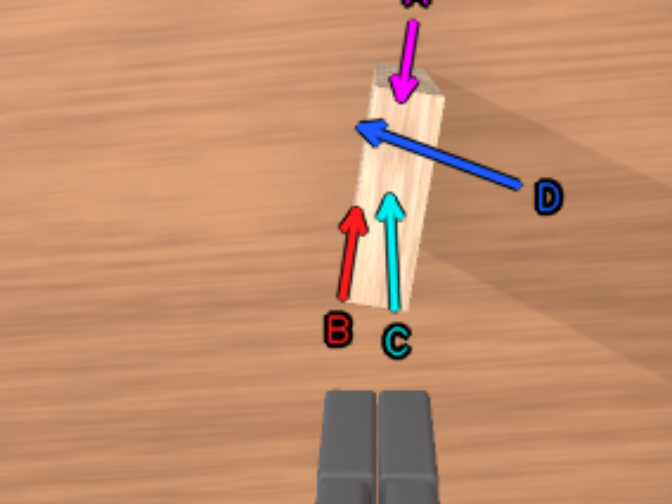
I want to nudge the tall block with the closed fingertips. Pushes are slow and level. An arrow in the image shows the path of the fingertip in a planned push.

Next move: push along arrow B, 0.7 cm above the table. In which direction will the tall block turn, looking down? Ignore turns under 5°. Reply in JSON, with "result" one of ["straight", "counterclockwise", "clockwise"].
{"result": "straight"}
